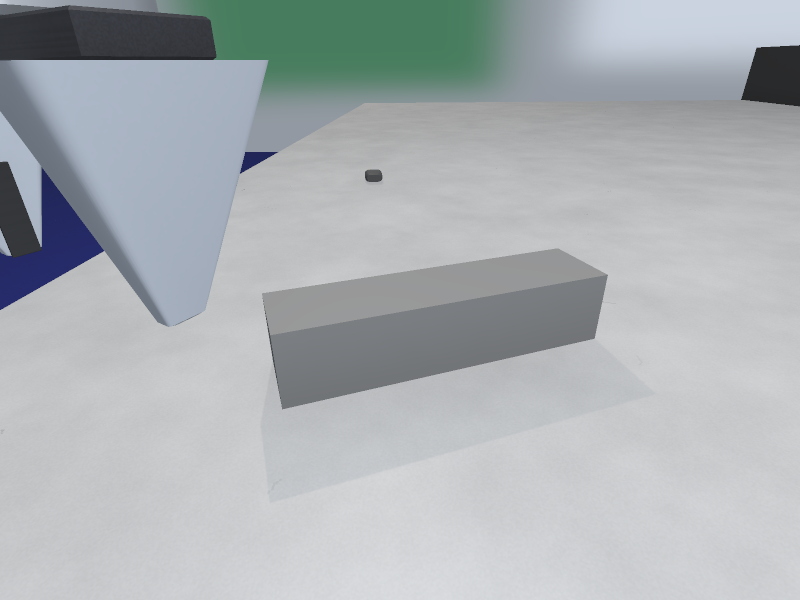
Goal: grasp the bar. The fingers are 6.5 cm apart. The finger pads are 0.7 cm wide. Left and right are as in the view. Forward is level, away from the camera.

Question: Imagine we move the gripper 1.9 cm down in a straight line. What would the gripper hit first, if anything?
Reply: Nothing
